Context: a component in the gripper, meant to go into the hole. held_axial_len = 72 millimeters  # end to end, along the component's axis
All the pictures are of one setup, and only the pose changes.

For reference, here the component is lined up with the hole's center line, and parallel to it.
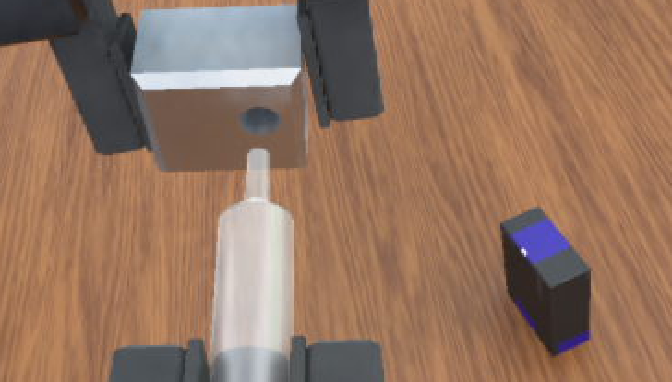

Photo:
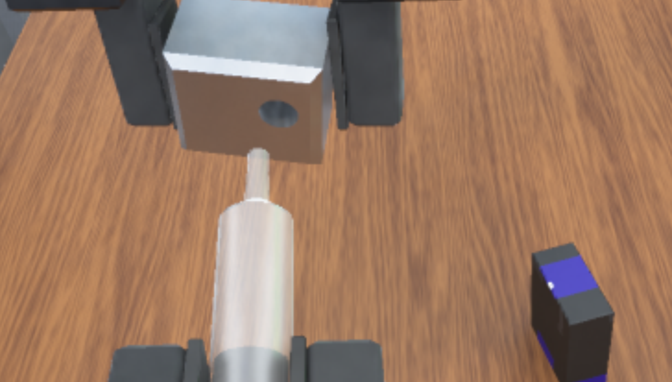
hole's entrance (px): (278,114)

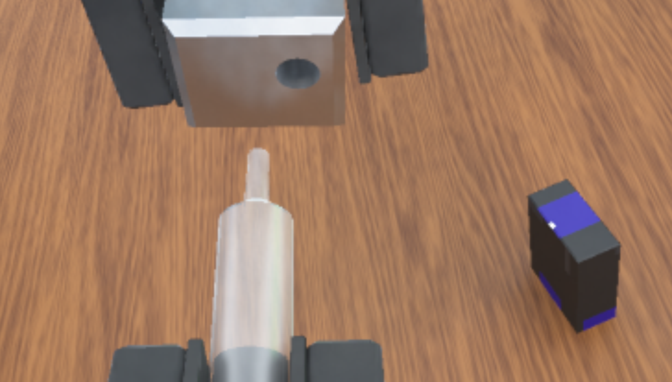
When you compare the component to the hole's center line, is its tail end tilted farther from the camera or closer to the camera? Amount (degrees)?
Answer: closer, 2 deg
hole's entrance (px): (297,74)

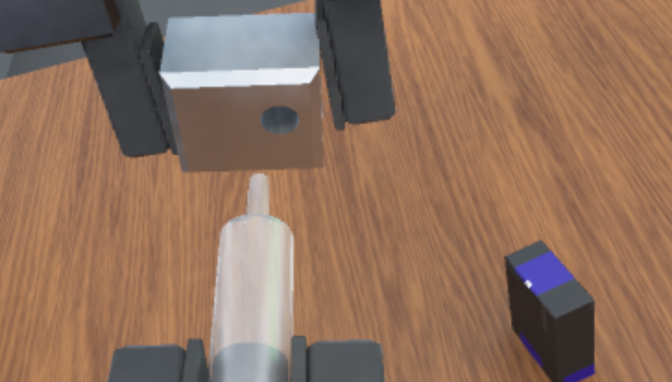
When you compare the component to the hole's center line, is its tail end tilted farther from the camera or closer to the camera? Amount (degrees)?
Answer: closer, 5 deg
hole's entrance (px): (279,120)

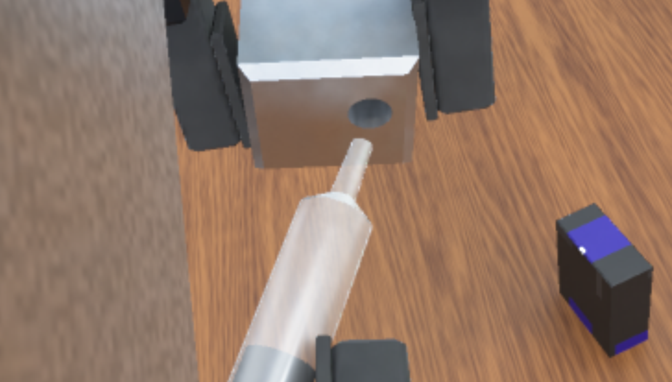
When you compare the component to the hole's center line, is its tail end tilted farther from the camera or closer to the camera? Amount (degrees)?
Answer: farther, 7 deg
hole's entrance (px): (369,113)

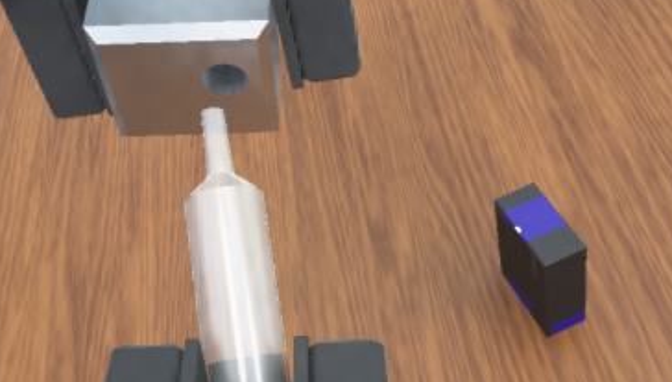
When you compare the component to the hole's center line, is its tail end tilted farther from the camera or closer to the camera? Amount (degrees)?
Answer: farther, 19 deg
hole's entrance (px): (225,79)

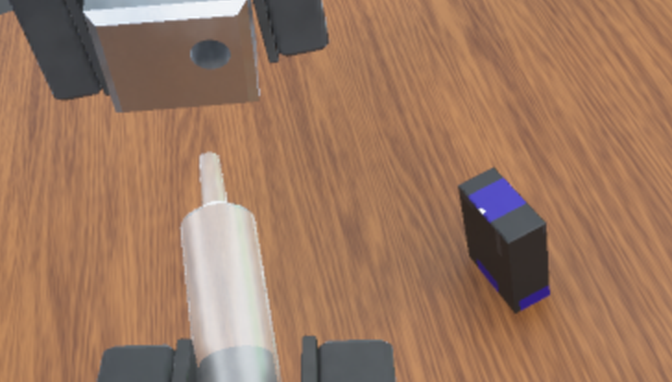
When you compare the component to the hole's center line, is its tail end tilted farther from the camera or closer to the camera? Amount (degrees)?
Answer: closer, 1 deg
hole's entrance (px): (210,54)

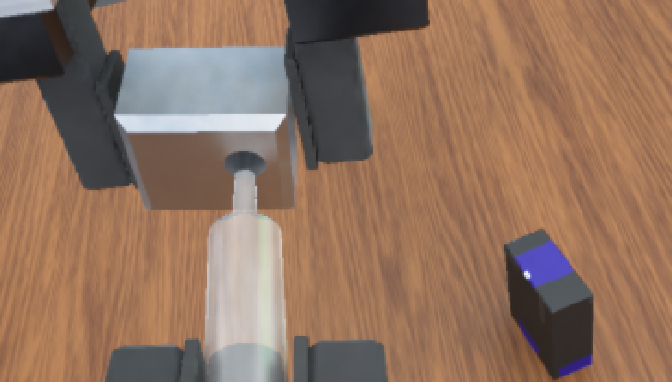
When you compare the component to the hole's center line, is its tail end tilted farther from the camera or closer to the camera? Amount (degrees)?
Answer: closer, 9 deg
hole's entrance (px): (245,164)
